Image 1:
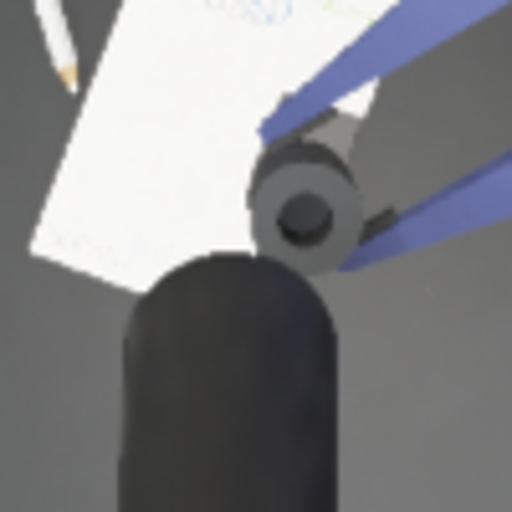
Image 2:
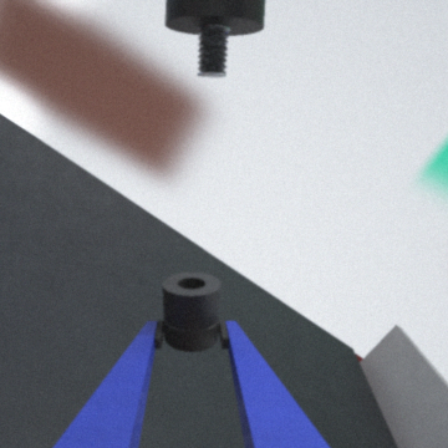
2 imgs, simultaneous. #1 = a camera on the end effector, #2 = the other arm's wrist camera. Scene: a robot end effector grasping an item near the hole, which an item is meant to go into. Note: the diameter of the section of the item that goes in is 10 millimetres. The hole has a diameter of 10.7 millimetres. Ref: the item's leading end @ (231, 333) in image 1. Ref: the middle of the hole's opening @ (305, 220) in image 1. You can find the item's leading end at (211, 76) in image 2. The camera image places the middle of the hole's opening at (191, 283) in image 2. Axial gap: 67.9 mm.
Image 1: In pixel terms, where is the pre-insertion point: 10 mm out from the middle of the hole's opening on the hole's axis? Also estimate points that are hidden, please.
(307, 233)

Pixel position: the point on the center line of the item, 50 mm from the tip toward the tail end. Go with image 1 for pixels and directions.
(228, 444)

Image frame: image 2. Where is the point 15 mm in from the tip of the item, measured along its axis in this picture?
(214, 19)

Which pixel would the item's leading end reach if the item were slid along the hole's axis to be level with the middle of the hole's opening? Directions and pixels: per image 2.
(207, 270)

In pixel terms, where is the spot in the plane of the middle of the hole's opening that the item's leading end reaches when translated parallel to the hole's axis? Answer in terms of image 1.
(231, 225)

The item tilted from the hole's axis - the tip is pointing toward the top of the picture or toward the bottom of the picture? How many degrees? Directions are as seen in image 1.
Down, 2°

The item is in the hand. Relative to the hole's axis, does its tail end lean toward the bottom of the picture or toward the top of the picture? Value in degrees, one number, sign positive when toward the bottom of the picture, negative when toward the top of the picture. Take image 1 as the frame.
-2

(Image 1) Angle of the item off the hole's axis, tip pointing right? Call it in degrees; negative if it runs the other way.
0

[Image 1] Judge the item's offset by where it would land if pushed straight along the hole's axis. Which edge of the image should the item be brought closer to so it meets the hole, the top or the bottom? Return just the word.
top

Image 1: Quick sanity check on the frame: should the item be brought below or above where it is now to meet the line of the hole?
Above
